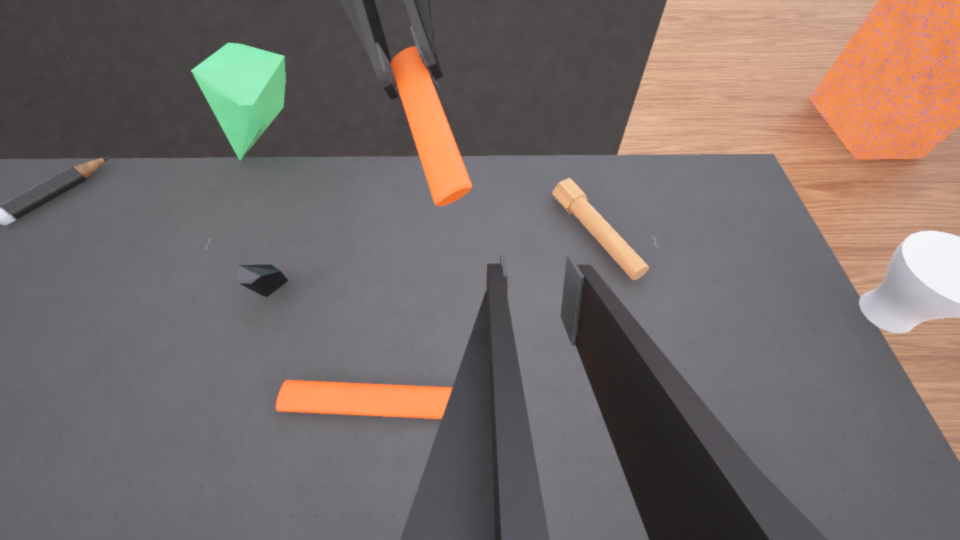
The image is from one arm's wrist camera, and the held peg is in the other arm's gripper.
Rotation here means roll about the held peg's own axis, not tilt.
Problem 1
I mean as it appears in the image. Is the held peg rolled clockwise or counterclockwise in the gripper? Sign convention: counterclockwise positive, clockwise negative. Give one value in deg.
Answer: 6
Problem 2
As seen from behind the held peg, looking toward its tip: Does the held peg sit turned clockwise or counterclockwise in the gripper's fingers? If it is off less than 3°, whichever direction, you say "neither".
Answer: clockwise
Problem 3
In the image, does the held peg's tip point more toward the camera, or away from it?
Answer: toward
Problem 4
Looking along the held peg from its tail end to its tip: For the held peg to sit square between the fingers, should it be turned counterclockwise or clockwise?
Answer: counterclockwise
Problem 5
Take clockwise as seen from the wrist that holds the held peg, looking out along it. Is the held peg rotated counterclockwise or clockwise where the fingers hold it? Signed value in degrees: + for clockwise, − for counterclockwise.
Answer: 6
